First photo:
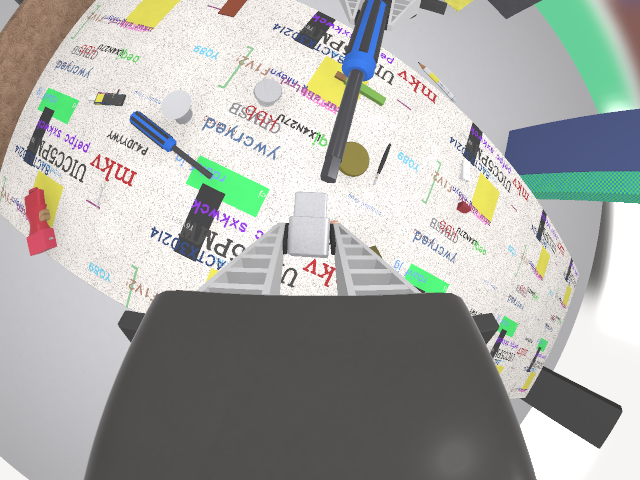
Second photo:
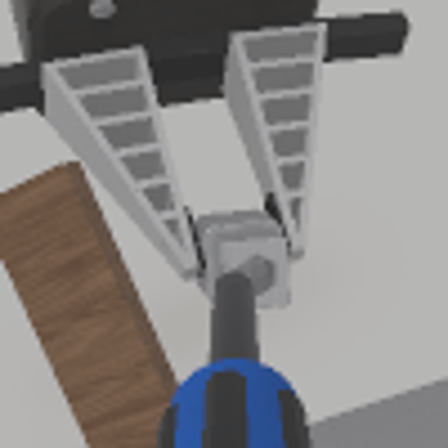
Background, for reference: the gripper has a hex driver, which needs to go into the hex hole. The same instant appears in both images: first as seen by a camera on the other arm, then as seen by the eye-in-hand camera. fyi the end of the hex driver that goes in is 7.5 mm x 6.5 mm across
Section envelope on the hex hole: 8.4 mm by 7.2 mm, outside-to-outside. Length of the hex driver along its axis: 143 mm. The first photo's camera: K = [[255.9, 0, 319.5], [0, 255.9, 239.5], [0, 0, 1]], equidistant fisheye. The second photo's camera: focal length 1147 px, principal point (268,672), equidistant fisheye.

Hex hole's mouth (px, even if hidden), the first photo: (312,196)
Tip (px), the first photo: (327,180)
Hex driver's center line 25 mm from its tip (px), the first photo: (341,131)
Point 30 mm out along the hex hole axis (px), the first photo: (316,133)
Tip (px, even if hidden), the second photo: (233,288)
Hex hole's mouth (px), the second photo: (257,275)
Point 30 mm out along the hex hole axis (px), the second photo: (297,314)
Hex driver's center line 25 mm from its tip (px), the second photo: (234,328)
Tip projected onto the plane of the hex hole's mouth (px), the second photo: (225,279)
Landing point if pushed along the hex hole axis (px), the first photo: (326,197)

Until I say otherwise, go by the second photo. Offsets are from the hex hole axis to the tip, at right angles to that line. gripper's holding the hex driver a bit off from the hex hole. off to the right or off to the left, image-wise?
to the left

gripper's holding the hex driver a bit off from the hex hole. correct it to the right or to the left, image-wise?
to the right

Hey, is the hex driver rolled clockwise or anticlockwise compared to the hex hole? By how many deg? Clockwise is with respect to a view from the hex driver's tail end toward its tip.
Unclear from this view: somewhere between 25° clockwise and 3° anticlockwise. A closer look or another angle would help.

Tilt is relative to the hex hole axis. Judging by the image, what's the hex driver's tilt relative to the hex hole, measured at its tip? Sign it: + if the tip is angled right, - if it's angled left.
11°

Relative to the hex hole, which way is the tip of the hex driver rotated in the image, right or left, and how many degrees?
Right, 11 degrees

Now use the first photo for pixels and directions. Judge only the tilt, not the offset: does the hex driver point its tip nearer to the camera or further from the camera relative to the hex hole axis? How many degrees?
0°

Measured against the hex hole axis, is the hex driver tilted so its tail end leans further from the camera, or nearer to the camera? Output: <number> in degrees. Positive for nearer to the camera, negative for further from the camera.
0
